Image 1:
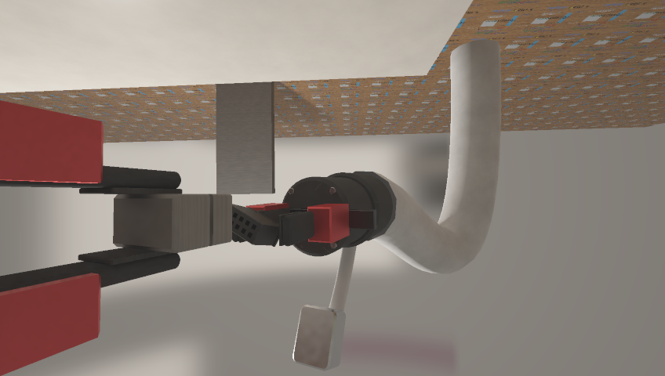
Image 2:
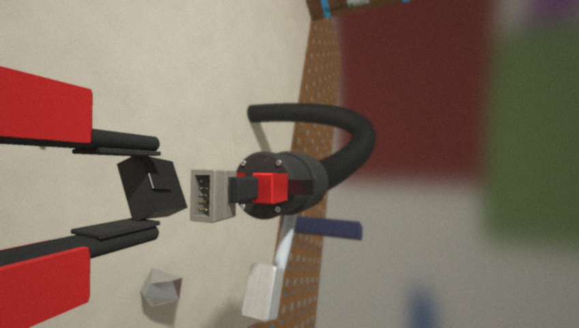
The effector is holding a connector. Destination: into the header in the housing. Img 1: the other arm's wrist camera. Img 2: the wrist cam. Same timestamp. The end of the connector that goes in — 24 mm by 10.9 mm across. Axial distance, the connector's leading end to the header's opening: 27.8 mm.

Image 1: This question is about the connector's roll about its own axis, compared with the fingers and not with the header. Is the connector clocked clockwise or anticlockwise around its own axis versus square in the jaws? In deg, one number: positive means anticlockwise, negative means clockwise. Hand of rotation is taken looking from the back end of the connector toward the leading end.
24
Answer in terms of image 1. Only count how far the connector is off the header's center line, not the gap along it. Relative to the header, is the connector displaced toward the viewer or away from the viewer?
Away from the viewer
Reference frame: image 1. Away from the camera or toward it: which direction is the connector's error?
Away from the camera.
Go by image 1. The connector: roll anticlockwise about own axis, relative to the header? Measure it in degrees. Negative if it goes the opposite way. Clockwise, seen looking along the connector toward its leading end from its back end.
25
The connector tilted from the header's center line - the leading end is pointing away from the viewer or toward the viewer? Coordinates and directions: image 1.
toward
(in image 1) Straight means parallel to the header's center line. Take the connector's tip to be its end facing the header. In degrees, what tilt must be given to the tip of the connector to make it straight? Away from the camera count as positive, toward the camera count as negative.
+6°
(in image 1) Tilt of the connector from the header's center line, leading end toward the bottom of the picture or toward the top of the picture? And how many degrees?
up, 10°
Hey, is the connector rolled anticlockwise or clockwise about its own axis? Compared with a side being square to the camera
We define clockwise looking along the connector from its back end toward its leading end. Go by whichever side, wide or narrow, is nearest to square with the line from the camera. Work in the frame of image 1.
anticlockwise
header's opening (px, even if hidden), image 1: (202,217)
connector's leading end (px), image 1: (239,223)
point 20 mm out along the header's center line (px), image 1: (237,213)
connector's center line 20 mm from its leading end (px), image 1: (261,226)
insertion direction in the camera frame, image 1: [-0.40, -0.02, -0.92]
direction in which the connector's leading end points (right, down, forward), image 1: [-0.31, -0.20, -0.93]
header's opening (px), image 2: (201,195)
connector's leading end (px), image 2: (170,188)
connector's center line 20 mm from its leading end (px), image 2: (138,187)
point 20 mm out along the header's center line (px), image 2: (175,198)
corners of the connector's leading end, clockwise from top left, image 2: (154,170), (173,161), (188,207), (168,216)
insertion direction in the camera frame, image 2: [0.36, 0.04, 0.93]
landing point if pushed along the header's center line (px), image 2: (208,186)
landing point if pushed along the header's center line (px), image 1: (191,229)
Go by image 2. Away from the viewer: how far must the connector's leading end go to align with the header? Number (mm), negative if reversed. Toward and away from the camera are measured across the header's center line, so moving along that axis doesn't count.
5.6
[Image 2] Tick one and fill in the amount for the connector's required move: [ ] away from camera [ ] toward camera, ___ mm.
Away from camera, 5.6 mm
